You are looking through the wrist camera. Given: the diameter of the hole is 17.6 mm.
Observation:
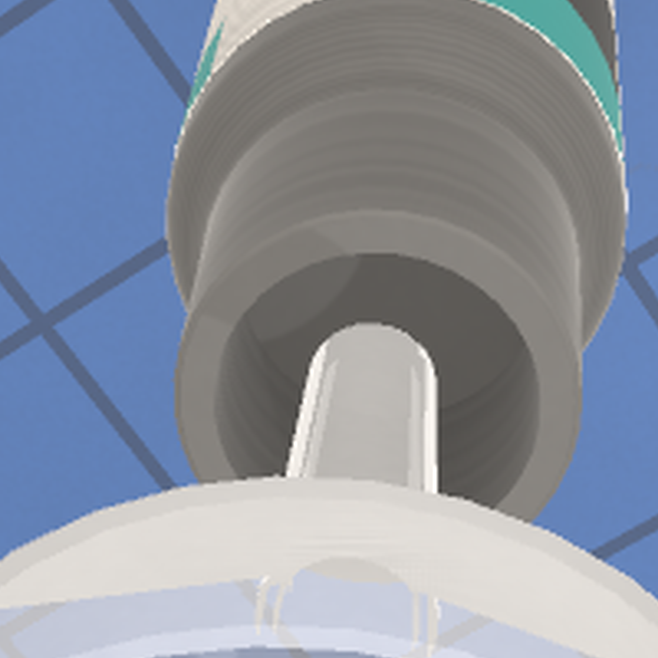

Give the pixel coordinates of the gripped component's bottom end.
(372, 382)

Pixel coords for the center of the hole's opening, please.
(376, 407)

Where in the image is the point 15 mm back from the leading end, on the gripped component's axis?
(357, 522)

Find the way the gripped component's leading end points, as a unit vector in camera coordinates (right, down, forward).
[0.06, -0.57, 0.82]

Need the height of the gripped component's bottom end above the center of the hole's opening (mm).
6.9 mm

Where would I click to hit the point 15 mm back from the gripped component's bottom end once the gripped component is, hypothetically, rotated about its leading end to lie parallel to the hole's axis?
(356, 522)

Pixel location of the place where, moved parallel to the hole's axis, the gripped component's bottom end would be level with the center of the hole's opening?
(378, 325)

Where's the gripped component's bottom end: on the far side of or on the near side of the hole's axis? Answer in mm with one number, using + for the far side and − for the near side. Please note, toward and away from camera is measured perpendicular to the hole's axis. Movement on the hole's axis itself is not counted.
-4.7

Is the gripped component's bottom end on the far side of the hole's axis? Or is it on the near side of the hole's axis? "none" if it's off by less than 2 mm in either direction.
Near side
